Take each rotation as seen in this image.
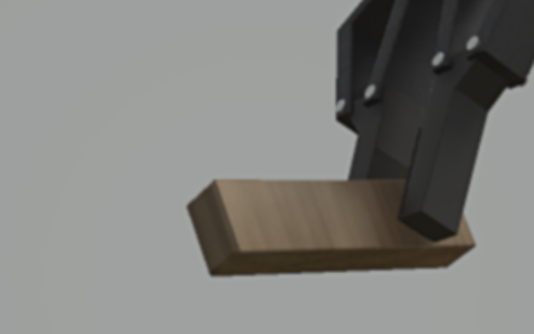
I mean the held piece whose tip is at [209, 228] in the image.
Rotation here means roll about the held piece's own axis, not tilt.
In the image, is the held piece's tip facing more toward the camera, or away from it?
Toward
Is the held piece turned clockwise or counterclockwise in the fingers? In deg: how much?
Counterclockwise, 13.9°
